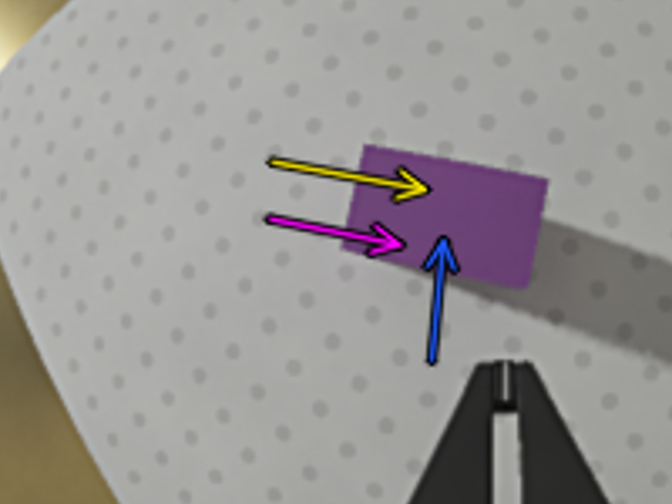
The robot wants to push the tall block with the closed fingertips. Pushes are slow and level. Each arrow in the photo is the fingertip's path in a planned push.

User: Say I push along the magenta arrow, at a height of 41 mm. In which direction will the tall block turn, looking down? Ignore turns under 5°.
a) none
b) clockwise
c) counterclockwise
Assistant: c
